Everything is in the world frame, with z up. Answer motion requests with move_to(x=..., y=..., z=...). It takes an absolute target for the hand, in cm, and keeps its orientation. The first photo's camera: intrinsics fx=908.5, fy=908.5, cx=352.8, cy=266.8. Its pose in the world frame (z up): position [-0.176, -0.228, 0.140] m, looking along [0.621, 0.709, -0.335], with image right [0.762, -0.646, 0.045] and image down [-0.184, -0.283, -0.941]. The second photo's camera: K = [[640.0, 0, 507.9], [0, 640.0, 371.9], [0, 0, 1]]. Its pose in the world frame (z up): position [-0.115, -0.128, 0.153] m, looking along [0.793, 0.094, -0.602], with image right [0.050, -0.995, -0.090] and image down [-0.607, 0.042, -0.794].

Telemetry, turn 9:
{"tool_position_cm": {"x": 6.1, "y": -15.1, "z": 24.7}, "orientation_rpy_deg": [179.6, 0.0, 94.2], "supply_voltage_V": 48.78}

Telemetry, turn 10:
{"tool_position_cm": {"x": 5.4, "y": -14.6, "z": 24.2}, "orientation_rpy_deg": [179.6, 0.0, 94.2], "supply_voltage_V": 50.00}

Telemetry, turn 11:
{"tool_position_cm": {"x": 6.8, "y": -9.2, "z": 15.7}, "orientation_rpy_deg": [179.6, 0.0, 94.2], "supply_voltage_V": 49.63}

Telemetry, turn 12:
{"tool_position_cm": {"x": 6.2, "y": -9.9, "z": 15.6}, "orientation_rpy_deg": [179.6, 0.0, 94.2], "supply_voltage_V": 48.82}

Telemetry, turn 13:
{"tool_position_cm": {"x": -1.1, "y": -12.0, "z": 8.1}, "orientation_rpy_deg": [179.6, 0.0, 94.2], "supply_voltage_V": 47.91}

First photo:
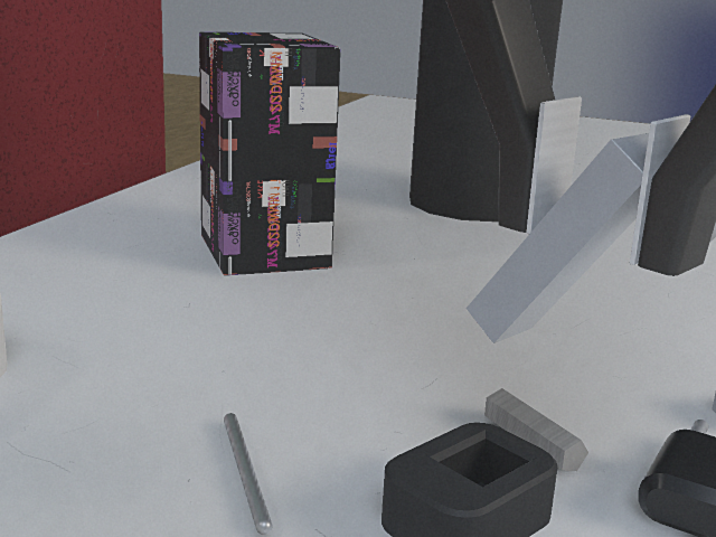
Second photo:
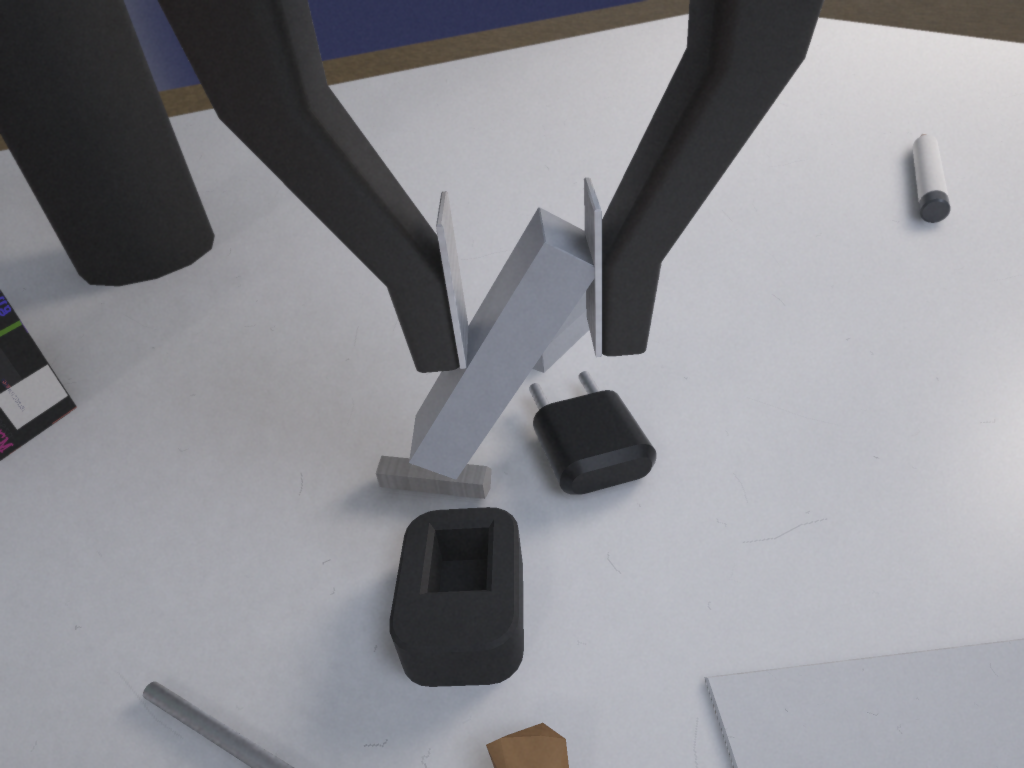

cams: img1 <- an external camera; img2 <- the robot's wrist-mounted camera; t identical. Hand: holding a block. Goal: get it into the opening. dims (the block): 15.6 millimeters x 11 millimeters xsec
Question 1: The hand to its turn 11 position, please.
move_to(x=6.8, y=-9.2, z=15.7)

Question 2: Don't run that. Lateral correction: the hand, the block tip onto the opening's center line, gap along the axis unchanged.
move_to(x=-1.1, y=-12.0, z=8.1)
